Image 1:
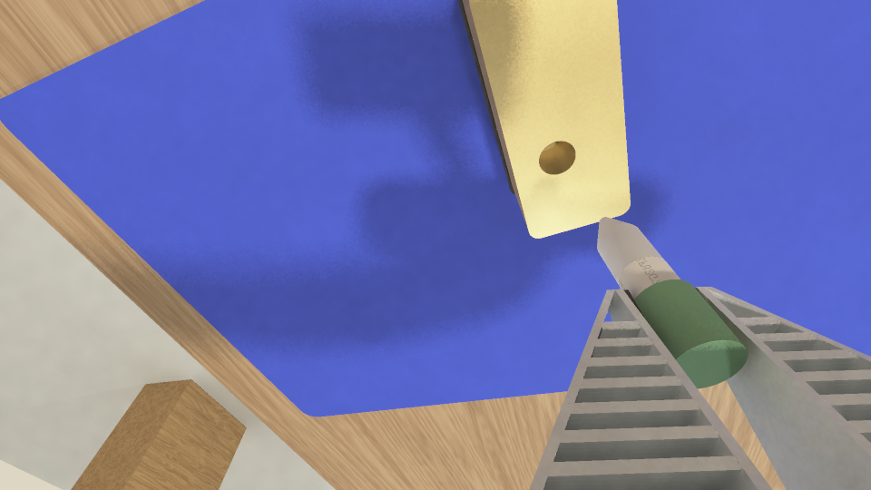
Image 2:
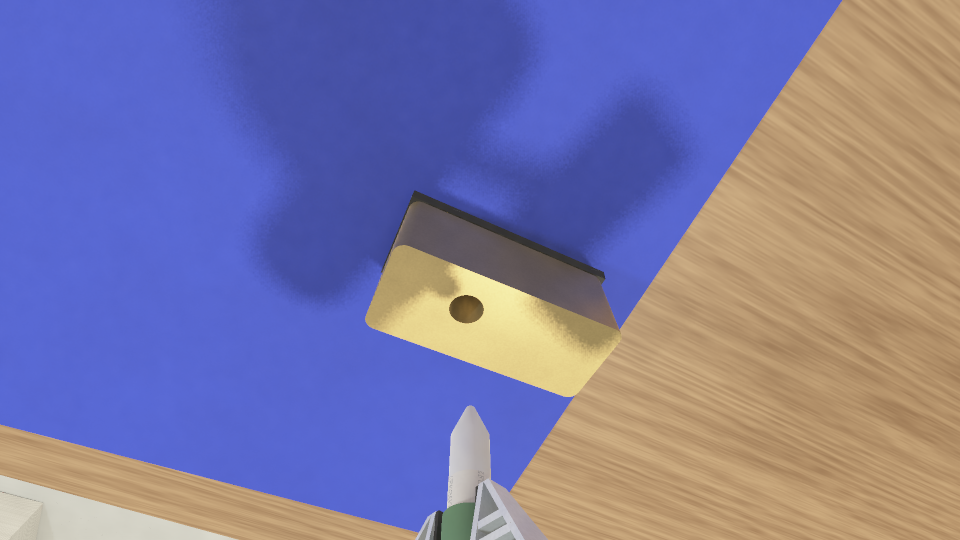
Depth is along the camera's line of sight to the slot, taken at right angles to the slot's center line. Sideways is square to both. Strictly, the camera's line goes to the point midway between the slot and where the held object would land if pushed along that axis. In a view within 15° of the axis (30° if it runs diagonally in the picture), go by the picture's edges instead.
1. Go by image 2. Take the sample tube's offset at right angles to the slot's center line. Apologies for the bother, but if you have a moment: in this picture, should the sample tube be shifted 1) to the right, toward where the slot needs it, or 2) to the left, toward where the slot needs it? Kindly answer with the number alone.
2

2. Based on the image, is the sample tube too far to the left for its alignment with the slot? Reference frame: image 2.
No

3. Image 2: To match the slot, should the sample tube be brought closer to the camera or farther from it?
Closer

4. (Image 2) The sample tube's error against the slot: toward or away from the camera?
Away

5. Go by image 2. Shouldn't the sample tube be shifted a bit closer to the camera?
Yes

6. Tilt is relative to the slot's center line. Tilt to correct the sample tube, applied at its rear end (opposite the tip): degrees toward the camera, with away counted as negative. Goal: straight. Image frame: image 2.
2.0°
